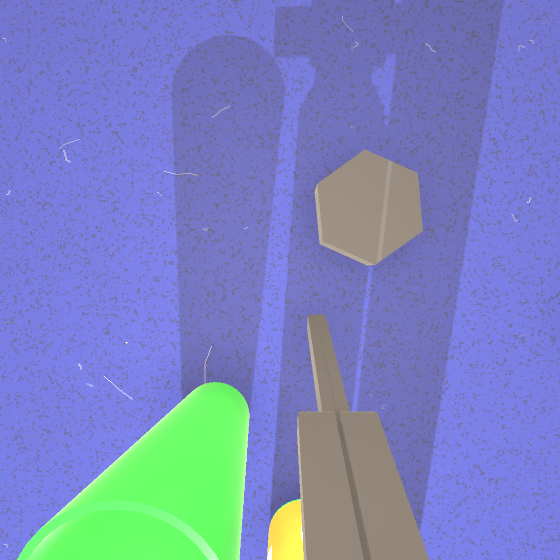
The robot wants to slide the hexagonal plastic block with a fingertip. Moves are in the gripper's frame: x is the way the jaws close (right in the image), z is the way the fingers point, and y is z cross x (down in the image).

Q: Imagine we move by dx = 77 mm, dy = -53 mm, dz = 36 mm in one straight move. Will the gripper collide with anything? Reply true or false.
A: true
